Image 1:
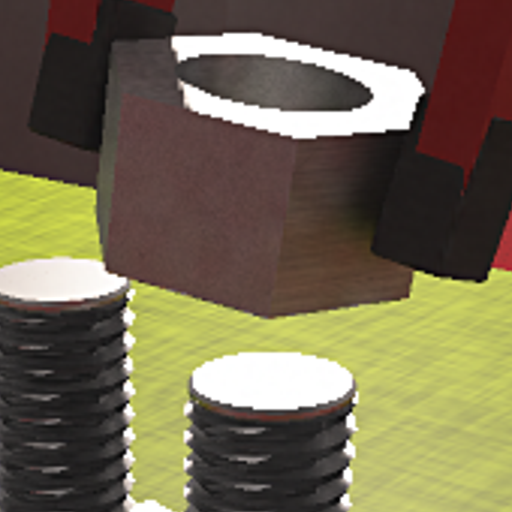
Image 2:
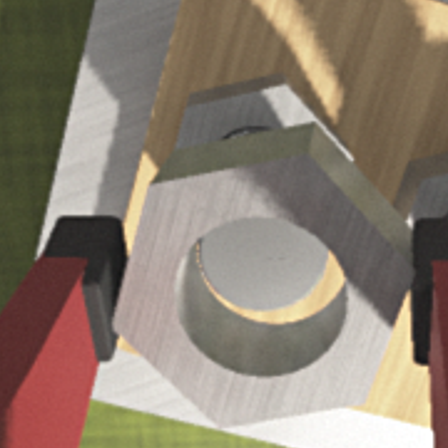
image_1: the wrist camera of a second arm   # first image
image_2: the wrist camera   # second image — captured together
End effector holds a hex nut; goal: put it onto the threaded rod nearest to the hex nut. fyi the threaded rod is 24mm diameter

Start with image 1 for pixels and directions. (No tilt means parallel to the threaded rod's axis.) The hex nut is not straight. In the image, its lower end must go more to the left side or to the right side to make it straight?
right
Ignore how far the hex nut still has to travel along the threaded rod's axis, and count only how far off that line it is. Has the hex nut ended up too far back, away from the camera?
No
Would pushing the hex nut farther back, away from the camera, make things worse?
No
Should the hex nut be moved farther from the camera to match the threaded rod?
Yes
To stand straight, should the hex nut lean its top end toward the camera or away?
away
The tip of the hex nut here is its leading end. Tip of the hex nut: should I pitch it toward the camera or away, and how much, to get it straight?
Toward, 2°
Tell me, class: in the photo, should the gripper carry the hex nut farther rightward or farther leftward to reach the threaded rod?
It should carry it farther rightward.
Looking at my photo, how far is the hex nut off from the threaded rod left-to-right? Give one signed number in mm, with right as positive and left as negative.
-4 mm
